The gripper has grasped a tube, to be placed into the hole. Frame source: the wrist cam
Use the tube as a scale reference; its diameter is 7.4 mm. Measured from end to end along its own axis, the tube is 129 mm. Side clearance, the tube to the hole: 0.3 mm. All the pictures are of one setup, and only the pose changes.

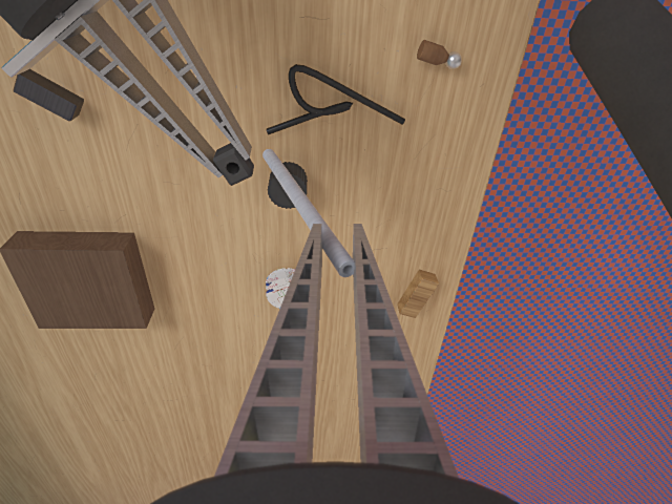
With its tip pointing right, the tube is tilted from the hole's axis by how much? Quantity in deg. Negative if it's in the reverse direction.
-14.6

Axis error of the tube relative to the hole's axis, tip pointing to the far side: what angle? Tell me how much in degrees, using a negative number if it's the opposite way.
7.0

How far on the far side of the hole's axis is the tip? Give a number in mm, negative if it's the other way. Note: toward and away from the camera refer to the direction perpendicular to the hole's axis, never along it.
-17.0

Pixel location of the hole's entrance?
(232, 168)

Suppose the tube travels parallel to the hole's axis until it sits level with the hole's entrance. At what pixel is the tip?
(269, 151)

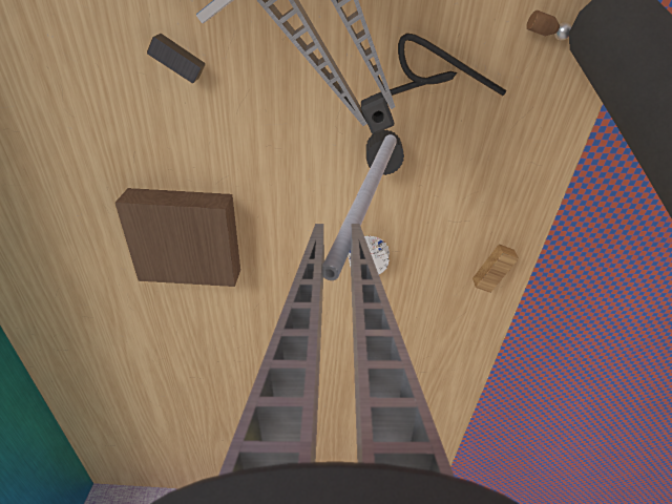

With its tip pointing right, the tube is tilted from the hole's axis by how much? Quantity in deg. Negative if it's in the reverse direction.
15.2

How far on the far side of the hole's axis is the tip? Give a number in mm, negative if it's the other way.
1.7

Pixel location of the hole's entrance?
(378, 117)

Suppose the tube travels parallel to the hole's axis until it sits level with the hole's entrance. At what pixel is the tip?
(384, 118)

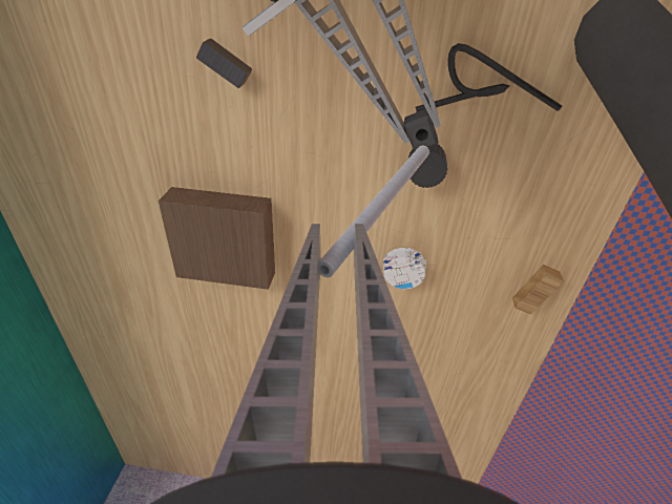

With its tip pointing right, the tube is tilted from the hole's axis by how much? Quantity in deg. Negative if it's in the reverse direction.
18.5

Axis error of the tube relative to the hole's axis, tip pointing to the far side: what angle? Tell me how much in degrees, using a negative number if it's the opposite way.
5.9

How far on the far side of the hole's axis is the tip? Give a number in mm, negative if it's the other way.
-1.6

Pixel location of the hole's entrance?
(422, 135)

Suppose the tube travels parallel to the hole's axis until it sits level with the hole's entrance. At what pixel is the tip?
(420, 133)

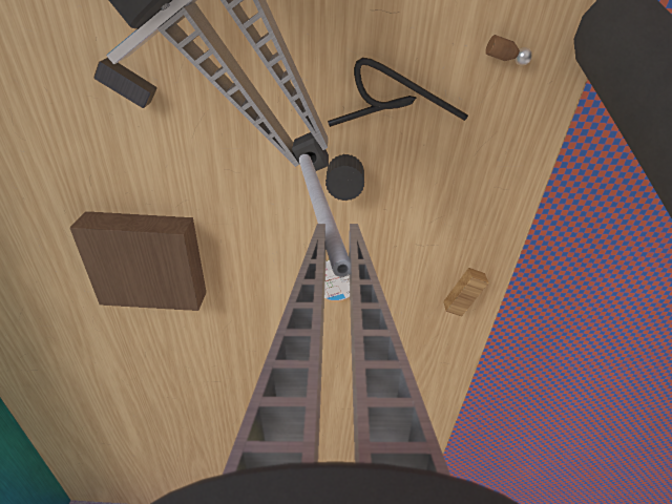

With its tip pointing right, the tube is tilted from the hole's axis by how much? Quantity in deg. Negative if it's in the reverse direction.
-8.9

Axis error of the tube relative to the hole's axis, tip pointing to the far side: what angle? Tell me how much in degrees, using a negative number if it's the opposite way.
7.4

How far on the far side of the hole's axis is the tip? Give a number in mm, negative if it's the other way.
-2.1

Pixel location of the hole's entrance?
(310, 158)

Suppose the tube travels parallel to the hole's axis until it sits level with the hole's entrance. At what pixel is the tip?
(305, 154)

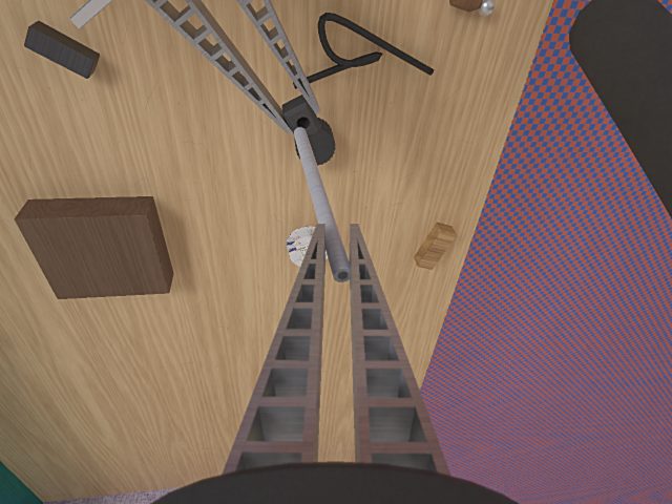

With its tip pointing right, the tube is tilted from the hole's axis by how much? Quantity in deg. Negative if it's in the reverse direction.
-1.9

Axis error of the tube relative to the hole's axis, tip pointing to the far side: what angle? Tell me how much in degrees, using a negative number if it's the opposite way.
1.2

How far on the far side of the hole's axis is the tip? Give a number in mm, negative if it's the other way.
0.9

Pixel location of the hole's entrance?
(303, 123)

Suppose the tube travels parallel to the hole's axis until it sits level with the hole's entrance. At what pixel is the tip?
(298, 126)

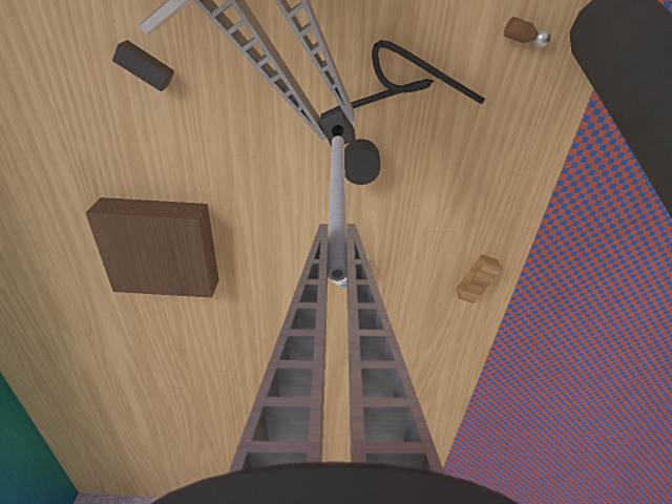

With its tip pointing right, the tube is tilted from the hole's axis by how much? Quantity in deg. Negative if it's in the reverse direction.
0.0

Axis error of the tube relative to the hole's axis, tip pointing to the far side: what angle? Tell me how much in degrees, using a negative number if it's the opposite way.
0.0

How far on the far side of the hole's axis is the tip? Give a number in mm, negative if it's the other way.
0.0

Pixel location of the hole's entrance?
(337, 131)

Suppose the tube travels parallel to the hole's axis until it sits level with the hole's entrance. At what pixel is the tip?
(337, 131)

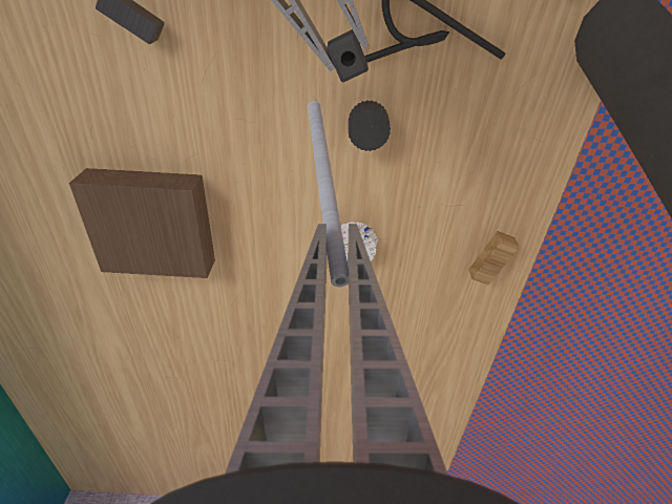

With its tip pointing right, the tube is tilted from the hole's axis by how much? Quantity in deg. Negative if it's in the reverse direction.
-6.7

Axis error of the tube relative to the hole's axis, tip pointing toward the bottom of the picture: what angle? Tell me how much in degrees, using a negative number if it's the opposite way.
-11.8

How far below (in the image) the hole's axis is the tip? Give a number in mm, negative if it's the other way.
24.5

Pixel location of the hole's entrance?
(348, 59)

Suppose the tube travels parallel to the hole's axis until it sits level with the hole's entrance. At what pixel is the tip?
(314, 104)

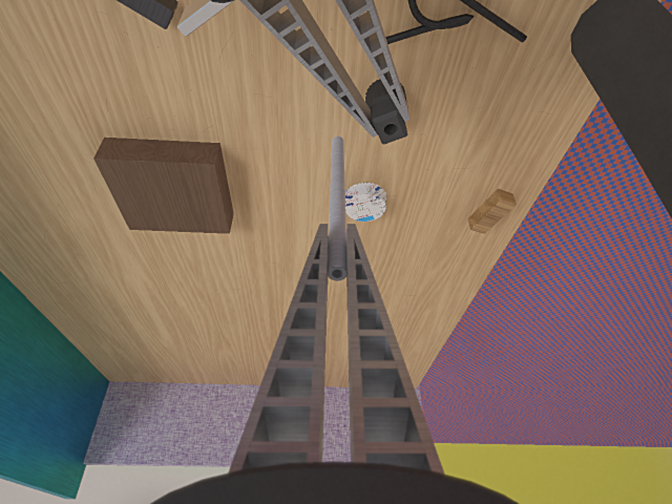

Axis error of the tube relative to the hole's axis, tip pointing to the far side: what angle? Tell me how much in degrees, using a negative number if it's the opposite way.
16.9

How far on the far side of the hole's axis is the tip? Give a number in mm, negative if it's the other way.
0.2

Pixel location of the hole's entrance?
(390, 129)

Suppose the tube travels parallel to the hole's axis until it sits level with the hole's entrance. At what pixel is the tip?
(337, 137)
